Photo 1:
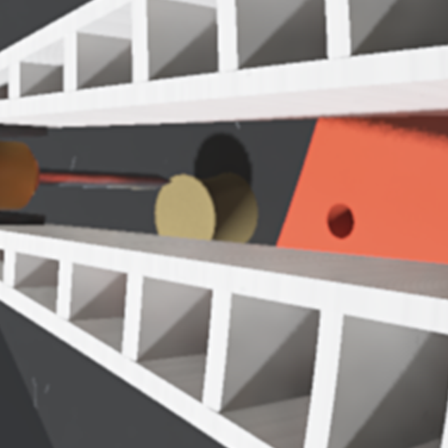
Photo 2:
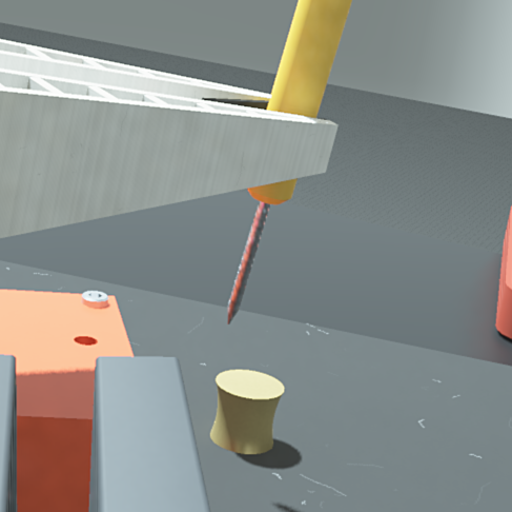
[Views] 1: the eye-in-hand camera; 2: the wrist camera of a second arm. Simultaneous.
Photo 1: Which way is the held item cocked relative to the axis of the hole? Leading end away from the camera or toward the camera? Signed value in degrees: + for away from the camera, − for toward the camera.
-5
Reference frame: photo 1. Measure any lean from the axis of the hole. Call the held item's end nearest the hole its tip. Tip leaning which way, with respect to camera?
Toward the camera.
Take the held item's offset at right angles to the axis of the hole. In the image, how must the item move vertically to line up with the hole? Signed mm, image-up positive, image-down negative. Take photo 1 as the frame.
-10.3 mm
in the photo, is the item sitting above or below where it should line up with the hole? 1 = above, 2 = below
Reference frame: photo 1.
1
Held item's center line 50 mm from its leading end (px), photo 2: (288, 125)
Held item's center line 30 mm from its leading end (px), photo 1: (38, 176)
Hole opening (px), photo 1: (340, 221)
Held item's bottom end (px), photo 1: (172, 182)
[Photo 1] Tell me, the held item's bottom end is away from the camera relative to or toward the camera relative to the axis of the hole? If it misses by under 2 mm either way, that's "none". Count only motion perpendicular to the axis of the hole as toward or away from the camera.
Away
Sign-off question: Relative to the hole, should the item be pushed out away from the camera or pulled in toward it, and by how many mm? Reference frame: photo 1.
In toward the camera, 35.1 mm
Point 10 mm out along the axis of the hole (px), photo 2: (90, 299)
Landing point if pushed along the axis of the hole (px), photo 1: (179, 181)
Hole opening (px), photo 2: (85, 340)
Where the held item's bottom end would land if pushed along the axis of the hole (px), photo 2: (227, 331)
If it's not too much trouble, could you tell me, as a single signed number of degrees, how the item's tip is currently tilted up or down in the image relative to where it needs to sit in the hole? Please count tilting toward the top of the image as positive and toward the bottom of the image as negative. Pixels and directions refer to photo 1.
-6°
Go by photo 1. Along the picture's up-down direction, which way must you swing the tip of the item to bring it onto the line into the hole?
Upward
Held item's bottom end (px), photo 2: (228, 324)
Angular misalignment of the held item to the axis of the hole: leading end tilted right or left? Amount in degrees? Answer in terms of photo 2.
Left, 8°
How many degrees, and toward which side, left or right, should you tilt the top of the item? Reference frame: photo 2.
8 degrees, left
